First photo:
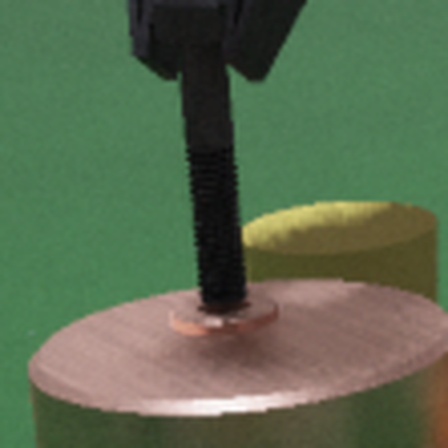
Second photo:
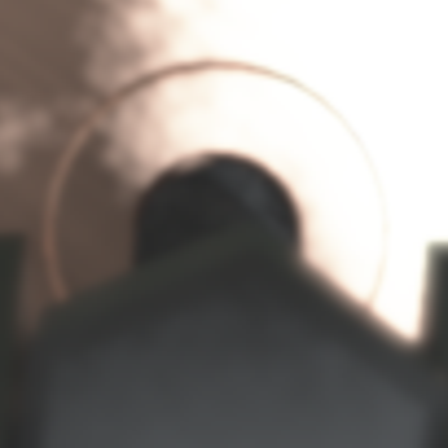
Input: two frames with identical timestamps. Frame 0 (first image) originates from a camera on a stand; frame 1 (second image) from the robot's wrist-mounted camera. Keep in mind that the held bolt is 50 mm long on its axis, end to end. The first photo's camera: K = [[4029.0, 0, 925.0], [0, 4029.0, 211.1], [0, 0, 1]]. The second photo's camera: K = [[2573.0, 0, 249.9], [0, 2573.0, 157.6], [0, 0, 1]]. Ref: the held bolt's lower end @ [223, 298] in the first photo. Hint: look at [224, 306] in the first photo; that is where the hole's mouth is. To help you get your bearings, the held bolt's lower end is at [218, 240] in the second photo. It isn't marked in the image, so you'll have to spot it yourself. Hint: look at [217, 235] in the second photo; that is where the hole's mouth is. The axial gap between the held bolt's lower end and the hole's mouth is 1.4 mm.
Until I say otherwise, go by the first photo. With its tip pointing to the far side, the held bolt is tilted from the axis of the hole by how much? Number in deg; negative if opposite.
0
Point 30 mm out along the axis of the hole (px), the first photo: [207, 124]
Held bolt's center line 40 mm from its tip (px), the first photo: [202, 54]
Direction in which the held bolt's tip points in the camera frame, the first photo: [0.04, 0.96, 0.26]
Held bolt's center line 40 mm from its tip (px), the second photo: [224, 421]
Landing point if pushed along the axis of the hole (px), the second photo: [218, 236]
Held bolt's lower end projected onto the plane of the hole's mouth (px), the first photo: [224, 306]
